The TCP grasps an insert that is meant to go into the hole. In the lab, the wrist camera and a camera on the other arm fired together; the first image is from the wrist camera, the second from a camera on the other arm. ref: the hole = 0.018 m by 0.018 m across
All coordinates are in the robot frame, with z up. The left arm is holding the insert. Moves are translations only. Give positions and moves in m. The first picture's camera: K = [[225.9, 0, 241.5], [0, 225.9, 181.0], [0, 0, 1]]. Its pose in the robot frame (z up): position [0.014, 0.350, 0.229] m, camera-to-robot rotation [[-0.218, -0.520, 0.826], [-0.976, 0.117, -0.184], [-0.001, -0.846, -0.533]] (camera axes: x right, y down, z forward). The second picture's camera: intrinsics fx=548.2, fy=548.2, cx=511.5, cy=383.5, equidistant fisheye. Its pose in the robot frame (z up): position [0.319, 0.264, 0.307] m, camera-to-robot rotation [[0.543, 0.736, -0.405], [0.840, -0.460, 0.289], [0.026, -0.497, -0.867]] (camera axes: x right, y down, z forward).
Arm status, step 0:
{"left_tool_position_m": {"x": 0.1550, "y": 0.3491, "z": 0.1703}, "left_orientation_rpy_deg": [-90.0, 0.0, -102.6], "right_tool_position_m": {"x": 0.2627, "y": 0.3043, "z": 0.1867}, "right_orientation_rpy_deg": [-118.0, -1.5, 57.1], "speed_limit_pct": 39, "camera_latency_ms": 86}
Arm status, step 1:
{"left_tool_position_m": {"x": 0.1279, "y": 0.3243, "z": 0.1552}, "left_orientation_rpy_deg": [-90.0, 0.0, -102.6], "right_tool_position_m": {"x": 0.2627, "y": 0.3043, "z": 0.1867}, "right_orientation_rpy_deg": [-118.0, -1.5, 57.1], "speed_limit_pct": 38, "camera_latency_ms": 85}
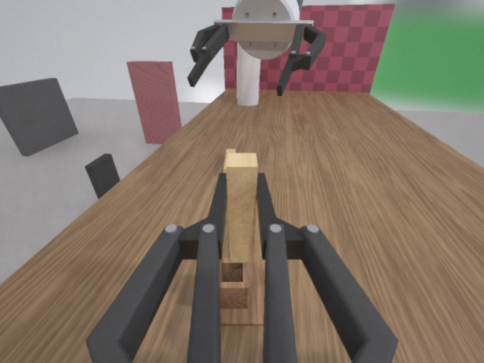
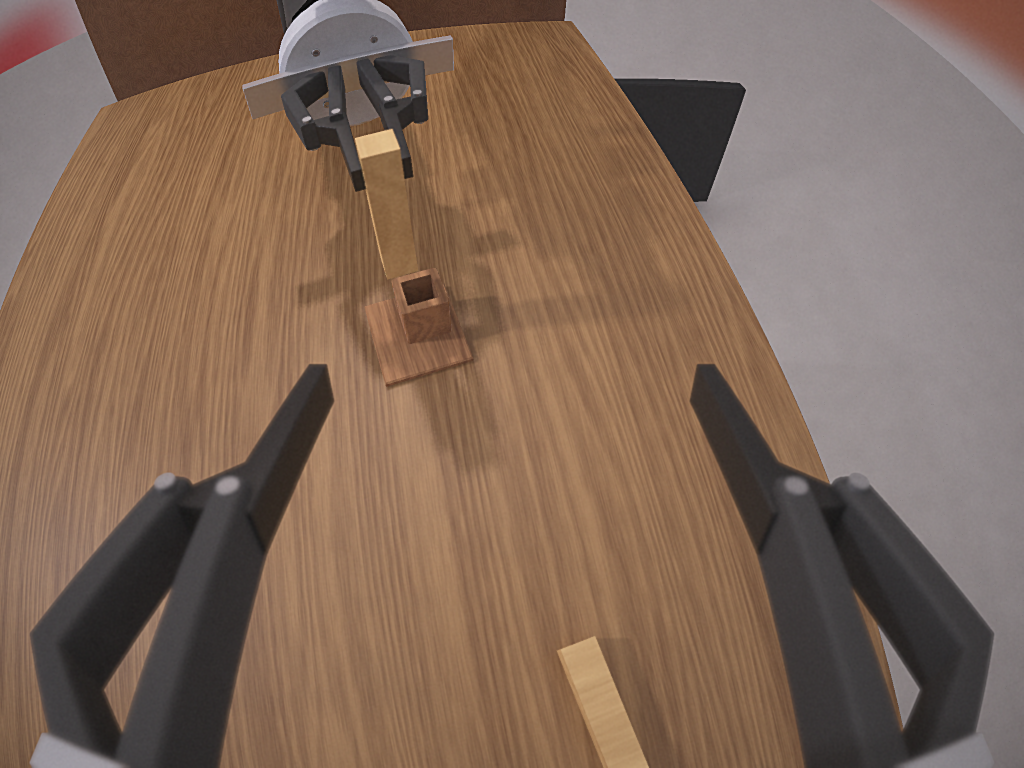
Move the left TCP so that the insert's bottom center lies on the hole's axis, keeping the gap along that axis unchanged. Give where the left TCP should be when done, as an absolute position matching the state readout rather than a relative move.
{"x": 0.1306, "y": 0.3321, "z": 0.1552}

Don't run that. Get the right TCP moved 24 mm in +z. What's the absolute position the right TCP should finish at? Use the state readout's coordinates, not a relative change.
{"x": 0.2627, "y": 0.3043, "z": 0.2107}

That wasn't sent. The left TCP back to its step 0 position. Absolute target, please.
{"x": 0.1550, "y": 0.3491, "z": 0.1703}
